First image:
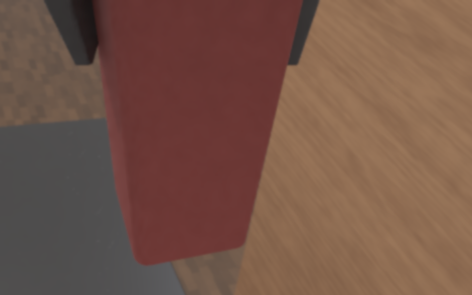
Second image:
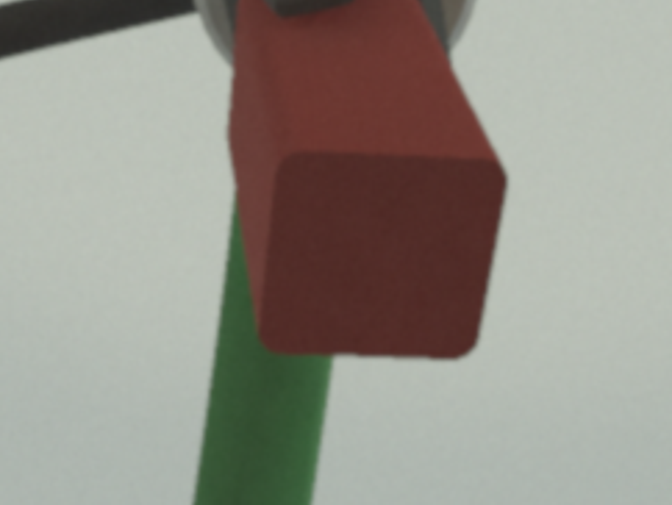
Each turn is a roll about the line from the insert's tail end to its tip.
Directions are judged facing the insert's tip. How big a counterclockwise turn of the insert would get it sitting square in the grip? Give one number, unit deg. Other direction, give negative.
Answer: +17

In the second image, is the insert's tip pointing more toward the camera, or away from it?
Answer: toward

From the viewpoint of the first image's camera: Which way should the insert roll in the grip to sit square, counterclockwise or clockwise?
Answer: clockwise
